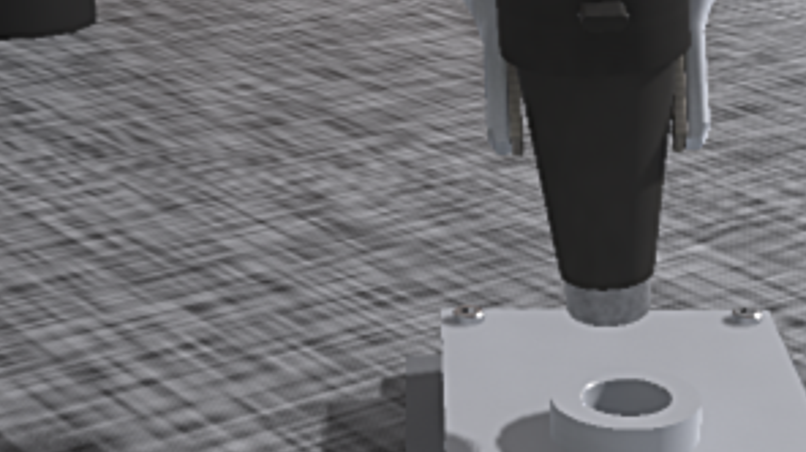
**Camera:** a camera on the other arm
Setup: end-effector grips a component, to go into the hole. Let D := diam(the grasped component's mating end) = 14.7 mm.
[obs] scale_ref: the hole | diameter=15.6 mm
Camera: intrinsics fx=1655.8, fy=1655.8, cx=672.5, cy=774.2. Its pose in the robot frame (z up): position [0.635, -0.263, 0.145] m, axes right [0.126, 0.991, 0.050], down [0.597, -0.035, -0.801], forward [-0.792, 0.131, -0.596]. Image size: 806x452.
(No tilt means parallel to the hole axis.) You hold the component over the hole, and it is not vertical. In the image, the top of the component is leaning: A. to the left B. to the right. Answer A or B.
A

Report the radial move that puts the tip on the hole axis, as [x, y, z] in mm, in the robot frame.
[4.5, 3.0, 0.0]
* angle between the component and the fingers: 42 deg
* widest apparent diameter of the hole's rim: 89 px
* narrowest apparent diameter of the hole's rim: 37 px

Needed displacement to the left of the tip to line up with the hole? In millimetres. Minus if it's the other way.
-3.5

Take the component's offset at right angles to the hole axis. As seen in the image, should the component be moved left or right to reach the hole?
Right

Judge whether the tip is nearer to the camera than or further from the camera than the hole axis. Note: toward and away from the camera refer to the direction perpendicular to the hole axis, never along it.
further
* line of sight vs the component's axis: 66 deg
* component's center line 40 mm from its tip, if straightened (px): [616, 64]

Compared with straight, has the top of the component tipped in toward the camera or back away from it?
It has tipped 4 degrees in toward the camera.
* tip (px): [609, 309]
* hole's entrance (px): [626, 396]
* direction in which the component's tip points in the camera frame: [0.02, 0.76, 0.65]
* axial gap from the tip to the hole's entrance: 14.2 mm
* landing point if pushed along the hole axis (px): [606, 386]
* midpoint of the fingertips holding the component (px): [599, 146]

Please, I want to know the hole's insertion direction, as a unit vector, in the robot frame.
[0.00, 0.00, -1.00]

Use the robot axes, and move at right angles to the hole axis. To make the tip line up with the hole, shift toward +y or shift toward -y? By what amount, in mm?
+y, 3.0 mm
